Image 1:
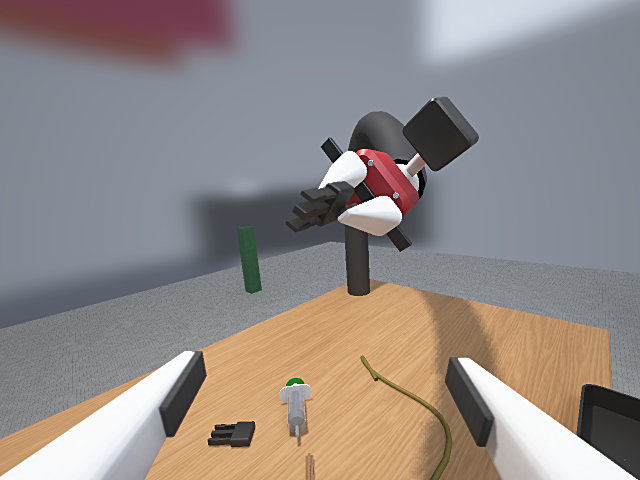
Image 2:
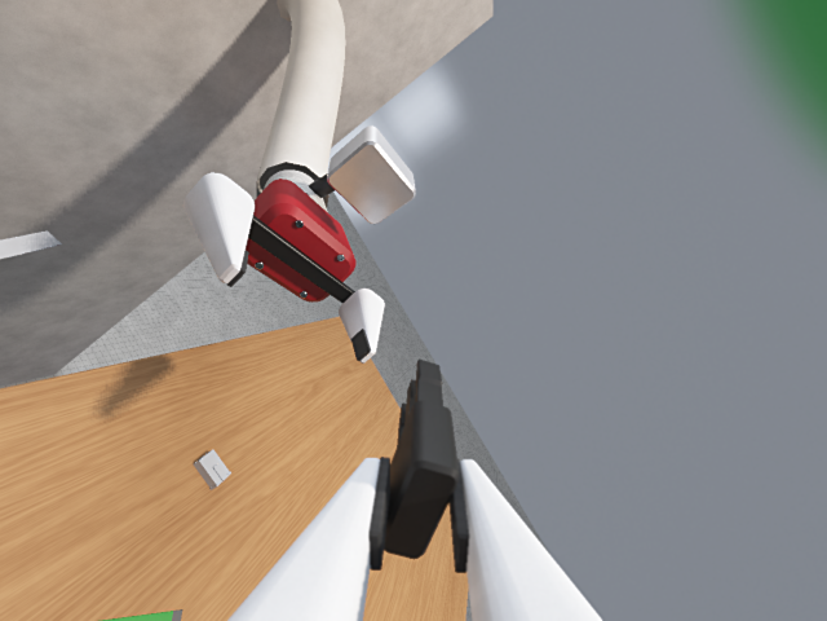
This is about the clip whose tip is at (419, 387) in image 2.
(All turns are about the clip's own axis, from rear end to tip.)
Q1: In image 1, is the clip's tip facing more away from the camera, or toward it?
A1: toward
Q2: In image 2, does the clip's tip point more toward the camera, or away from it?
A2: away
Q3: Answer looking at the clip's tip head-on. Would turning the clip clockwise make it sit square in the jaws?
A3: yes
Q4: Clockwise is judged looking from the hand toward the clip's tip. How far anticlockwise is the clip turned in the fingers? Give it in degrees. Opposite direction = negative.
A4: -18
